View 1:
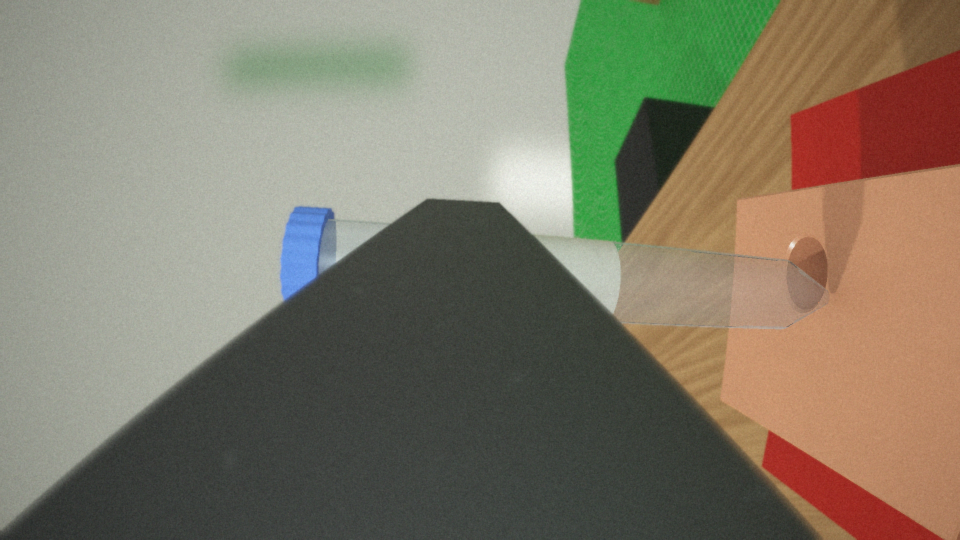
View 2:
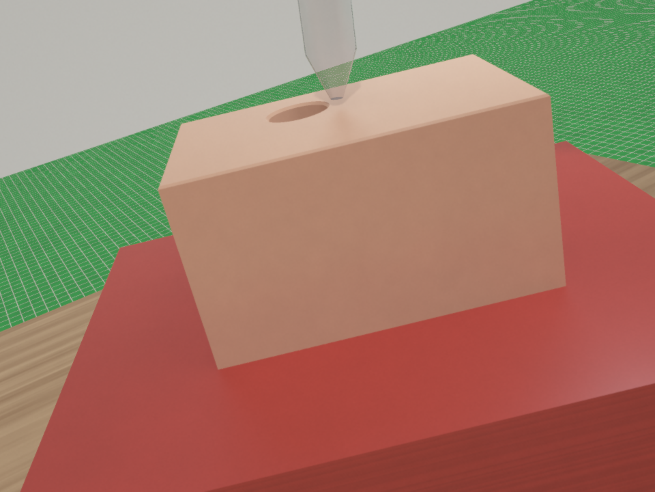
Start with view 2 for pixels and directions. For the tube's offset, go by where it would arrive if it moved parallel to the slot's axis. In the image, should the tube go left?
Yes
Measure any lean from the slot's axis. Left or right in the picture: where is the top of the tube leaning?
Right
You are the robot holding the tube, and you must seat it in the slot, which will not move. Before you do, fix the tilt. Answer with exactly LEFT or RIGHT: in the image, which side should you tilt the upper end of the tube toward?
LEFT
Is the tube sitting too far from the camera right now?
No
